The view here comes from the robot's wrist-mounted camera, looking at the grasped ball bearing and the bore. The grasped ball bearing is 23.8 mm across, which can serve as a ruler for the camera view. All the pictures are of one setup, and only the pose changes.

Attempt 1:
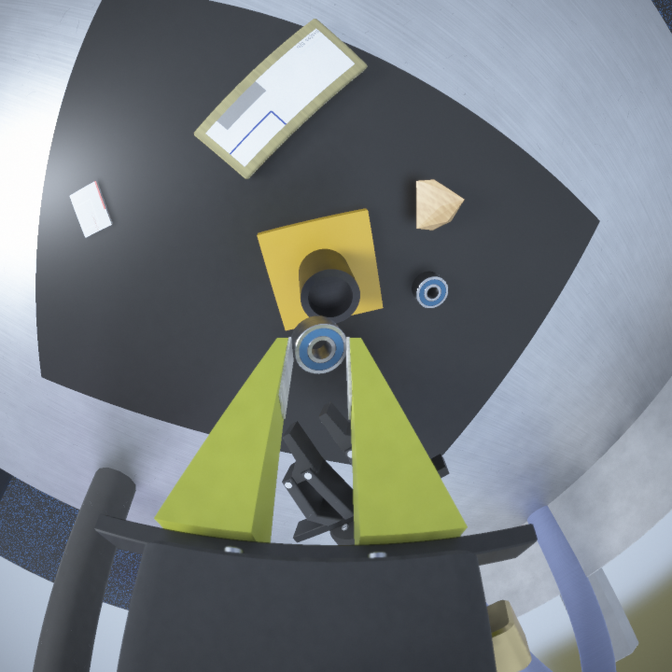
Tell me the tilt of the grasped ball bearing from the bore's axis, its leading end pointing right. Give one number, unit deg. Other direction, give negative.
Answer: -11
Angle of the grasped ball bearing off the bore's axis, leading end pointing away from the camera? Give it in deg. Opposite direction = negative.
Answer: 6
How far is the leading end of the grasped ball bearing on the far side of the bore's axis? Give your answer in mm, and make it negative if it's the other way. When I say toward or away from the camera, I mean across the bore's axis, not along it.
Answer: 4
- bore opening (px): x=330, y=297
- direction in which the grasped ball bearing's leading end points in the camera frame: [-0.29, -0.38, 0.88]

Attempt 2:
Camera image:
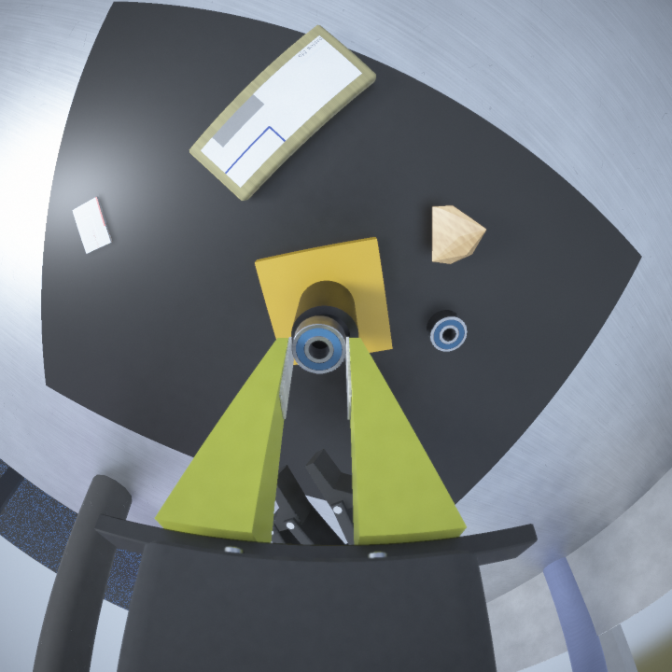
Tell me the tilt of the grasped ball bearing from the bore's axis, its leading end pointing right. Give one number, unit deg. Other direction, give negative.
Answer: 1
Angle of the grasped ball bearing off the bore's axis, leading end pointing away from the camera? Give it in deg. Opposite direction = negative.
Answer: 4
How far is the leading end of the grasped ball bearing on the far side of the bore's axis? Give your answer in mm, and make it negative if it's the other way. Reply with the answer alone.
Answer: -1
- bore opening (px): x=324, y=337
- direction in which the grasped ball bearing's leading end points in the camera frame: [0.01, -0.38, 0.92]

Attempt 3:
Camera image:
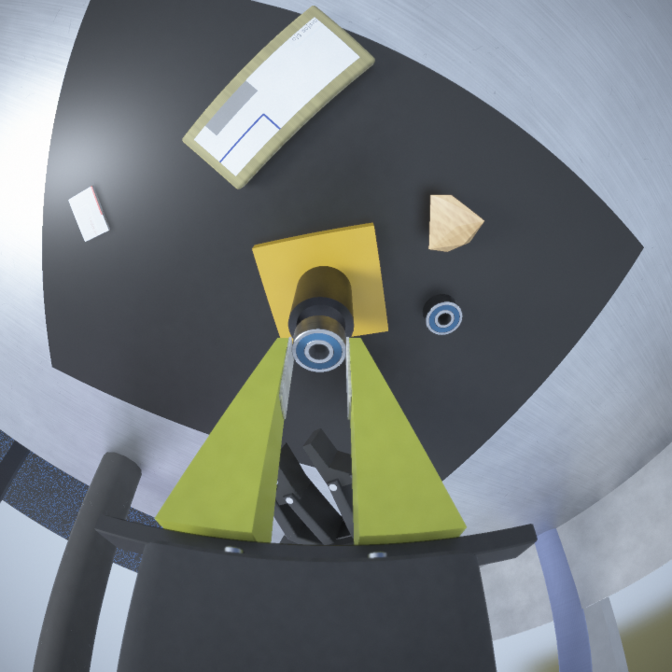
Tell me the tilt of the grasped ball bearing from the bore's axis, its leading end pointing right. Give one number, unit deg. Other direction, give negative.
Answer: -1
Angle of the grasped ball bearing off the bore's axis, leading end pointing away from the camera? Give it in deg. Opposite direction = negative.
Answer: -2
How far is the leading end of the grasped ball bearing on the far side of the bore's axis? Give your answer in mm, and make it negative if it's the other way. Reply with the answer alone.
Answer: -2
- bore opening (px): x=320, y=326
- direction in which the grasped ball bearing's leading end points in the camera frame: [0.00, -0.59, 0.81]

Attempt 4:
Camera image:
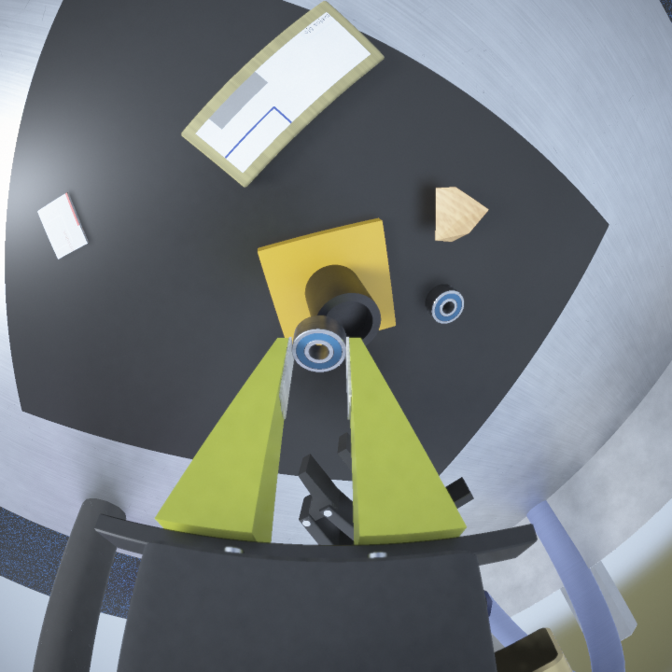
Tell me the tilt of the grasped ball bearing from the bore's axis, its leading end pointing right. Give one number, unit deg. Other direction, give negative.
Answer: 12
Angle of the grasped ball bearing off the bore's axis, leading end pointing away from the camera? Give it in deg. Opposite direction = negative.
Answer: -1
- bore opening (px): x=348, y=324
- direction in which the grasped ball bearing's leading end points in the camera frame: [0.00, -0.59, 0.81]

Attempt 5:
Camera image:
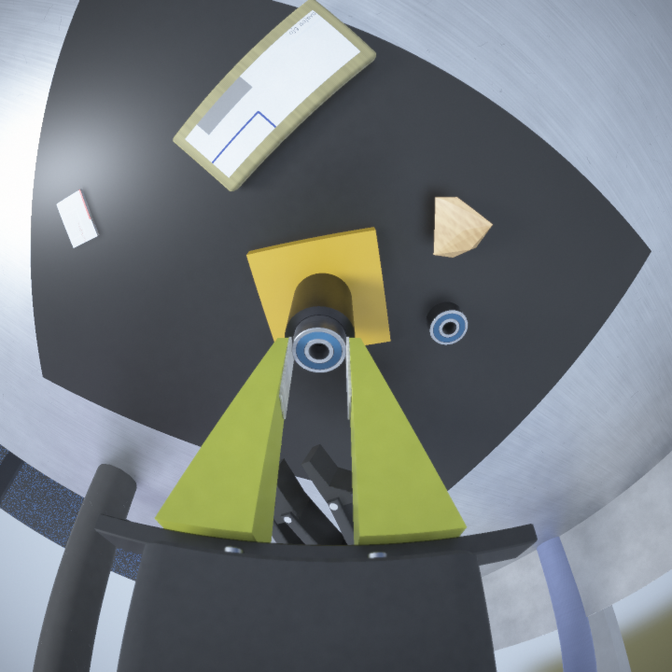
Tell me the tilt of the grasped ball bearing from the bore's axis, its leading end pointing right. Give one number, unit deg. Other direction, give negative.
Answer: 0
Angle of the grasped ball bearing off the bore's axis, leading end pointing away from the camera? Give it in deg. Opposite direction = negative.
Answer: 0
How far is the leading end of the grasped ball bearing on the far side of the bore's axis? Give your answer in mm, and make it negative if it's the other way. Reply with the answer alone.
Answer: 0
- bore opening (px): x=319, y=337
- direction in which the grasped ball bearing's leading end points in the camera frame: [0.00, -0.54, 0.84]

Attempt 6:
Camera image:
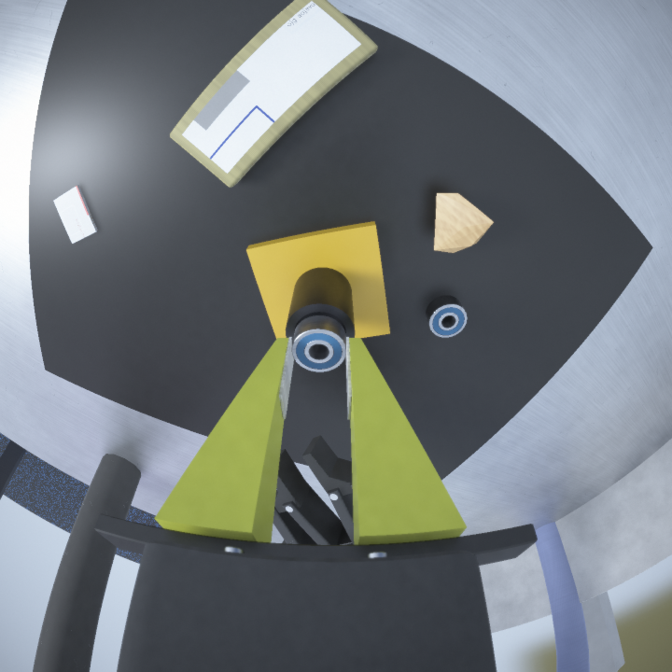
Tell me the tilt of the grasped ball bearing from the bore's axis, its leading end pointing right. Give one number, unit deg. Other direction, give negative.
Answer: 0
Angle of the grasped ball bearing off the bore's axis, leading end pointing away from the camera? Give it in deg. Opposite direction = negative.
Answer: 0
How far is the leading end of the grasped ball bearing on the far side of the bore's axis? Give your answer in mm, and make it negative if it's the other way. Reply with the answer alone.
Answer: 0
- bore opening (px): x=320, y=333
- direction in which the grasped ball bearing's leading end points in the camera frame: [0.00, -0.59, 0.81]

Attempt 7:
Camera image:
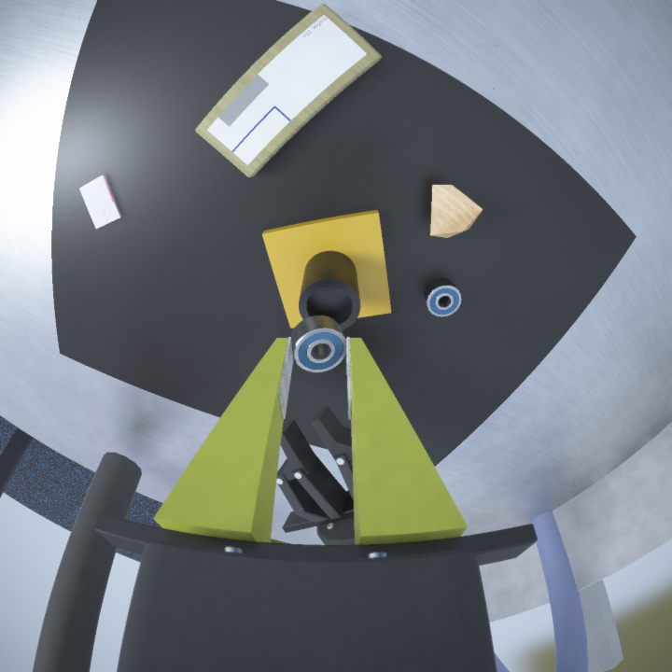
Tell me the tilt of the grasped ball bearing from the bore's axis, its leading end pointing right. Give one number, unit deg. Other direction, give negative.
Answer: -14
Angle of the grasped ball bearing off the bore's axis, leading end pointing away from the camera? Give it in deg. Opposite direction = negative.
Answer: 2
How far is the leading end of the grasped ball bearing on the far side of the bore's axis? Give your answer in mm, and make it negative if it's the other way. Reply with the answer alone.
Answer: 0
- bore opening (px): x=329, y=307
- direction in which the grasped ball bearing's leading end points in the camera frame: [-0.24, -0.56, 0.79]

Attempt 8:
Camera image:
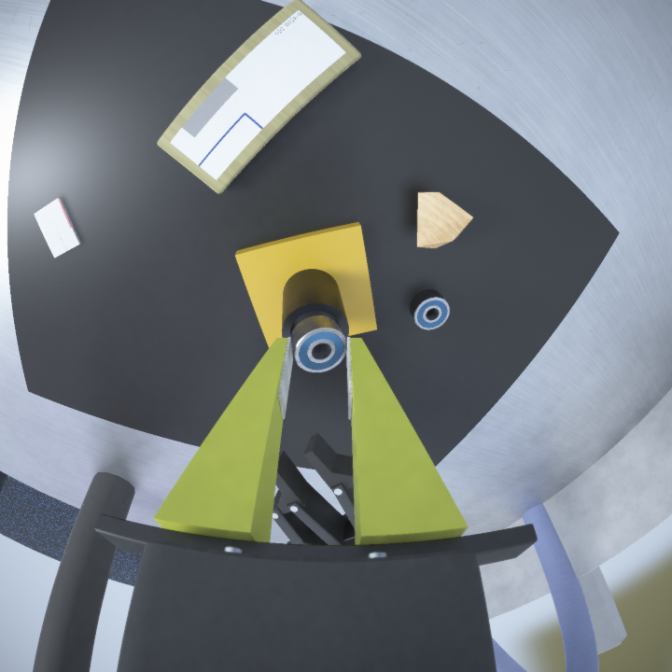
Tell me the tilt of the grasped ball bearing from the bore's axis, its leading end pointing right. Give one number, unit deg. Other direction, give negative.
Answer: -10
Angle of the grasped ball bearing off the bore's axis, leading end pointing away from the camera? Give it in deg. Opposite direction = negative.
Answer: 0
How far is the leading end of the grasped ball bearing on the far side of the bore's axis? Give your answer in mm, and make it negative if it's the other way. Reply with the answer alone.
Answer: -2
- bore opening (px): x=315, y=332
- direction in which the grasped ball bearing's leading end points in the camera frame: [-0.29, -0.54, 0.79]
